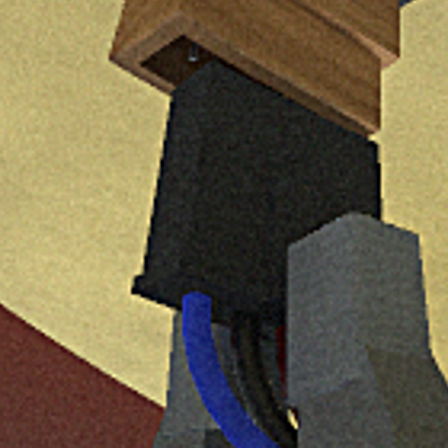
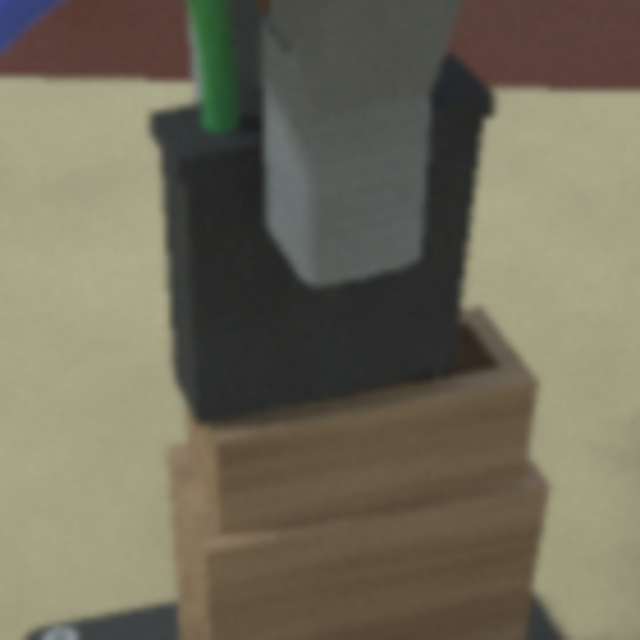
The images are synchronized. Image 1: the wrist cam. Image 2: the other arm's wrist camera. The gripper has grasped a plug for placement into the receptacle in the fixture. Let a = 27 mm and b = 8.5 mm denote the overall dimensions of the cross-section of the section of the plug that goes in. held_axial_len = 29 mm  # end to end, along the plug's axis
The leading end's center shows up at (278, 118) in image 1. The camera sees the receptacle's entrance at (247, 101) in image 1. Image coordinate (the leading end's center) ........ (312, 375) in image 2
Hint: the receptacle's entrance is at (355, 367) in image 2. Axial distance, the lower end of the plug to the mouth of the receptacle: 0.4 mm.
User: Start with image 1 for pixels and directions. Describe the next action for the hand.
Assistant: Tilt the plug's tail end 2° farther from the camera, pivoting on its leading end. Twist it 3° clockwise, as seen from its tail end. Move the plug 4.2 mm left and 2.4 mm closer to the camera. Then push it straight in.
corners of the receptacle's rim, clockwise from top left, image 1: (137, 64), (182, 33), (350, 132), (302, 156)
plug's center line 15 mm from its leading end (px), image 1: (273, 216)
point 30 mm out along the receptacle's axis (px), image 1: (218, 317)
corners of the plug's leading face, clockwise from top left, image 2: (173, 379), (419, 325), (453, 371), (197, 429)
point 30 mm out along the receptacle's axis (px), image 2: (368, 79)
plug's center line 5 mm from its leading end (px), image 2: (313, 334)
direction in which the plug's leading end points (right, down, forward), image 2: [0.08, 0.70, 0.71]
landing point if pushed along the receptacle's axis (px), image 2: (312, 379)
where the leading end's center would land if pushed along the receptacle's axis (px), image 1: (278, 115)
